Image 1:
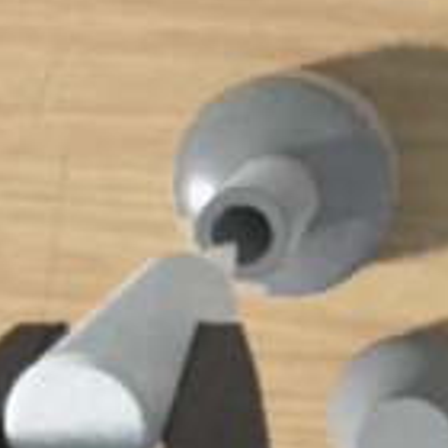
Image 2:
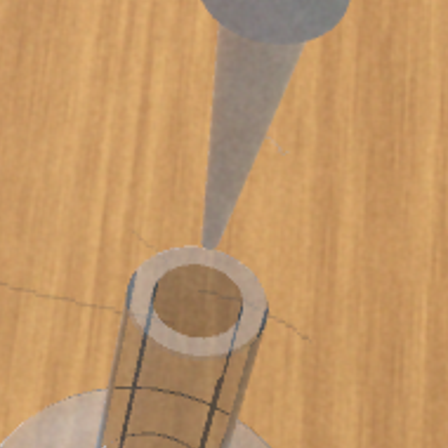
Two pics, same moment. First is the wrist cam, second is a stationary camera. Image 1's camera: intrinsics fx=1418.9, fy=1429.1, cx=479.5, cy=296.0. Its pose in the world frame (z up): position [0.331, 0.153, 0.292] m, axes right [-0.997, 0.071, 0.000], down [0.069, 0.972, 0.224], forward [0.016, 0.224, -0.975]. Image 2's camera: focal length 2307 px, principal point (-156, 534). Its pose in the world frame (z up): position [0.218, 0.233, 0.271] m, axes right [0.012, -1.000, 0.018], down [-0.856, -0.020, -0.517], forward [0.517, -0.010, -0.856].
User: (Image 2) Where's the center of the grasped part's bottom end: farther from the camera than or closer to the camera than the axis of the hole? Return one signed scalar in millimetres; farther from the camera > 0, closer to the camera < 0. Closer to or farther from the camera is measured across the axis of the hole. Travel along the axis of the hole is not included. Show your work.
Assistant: Image 2: tip at (209, 242), hole at (197, 300)
Image 1: tip at (230, 248), hole at (242, 235)
Let g be the gap along the axis, d the offset away from image 2's camera, and s the offset to the right in image 2
s ≈ -0.2 mm
In image 2 it looks 6.3 mm out along the axis: 0.62 g + 0.79 d = 6.3
In image 1 it looks 0.1 mm across the axis (right is positive): -0.85 d - 0.53 s = 0.1
Solving: g = 10.2 mm, d = 0.0 mm
Answer: 0.0
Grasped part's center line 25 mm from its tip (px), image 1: (201, 283)
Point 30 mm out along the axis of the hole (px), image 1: (207, 274)
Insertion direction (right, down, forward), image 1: [0.00, -0.22, 0.97]
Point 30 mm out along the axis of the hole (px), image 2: (242, 118)
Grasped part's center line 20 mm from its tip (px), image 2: (240, 117)
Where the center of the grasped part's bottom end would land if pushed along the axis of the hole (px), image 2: (195, 300)
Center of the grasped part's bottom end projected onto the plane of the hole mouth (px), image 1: (241, 236)
